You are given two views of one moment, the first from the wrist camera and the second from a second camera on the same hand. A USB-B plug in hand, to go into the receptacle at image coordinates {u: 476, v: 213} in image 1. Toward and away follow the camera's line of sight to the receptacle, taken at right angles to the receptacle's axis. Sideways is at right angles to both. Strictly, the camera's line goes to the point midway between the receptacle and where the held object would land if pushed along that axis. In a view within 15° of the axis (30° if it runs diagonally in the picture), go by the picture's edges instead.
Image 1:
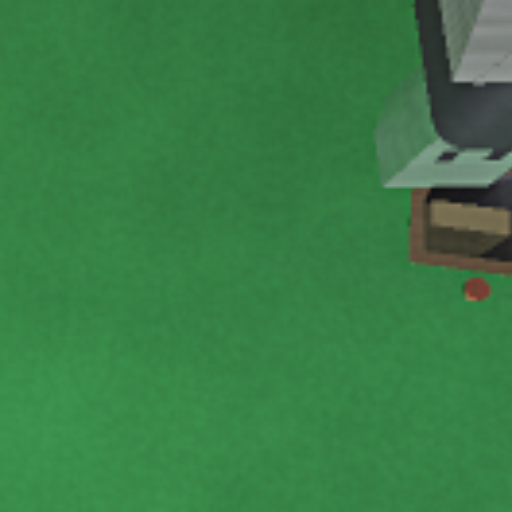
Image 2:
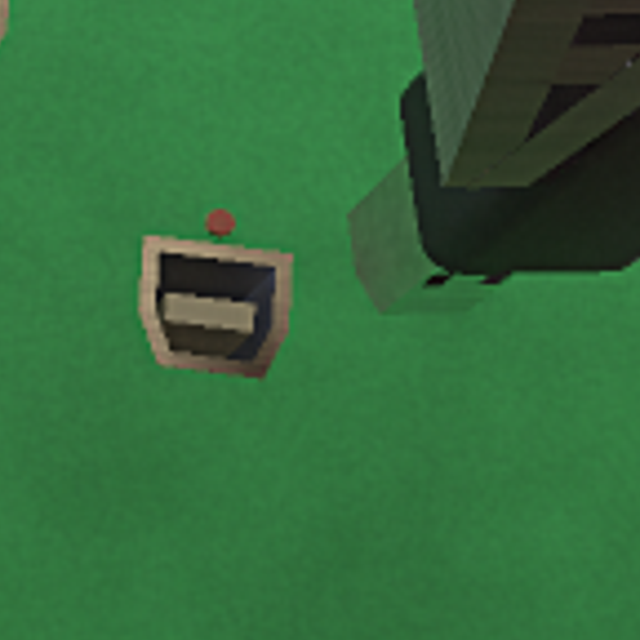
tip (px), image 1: x=426, y=143
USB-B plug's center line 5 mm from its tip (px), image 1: x=460, y=112
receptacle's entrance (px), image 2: x=214, y=307
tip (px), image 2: x=412, y=264
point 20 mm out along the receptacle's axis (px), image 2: x=339, y=174
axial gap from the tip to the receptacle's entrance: 10.3 mm
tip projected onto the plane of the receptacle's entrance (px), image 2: x=341, y=325
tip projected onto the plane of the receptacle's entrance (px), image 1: x=364, y=197
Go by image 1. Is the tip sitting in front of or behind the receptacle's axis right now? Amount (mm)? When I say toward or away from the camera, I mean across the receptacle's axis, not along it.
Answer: in front, 6.2 mm
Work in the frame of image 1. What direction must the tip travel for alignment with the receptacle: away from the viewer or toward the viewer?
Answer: away
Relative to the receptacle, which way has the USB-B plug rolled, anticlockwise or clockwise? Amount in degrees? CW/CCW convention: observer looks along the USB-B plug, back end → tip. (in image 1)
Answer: anticlockwise, 10 degrees
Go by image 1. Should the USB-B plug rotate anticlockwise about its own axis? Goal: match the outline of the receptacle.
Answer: no
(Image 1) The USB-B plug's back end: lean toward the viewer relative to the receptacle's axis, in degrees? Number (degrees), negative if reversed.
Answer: 0
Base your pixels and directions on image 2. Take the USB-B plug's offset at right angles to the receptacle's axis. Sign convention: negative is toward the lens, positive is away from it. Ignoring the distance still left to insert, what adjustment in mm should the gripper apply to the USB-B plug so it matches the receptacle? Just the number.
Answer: -5.6
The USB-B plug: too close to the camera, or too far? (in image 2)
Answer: Too far
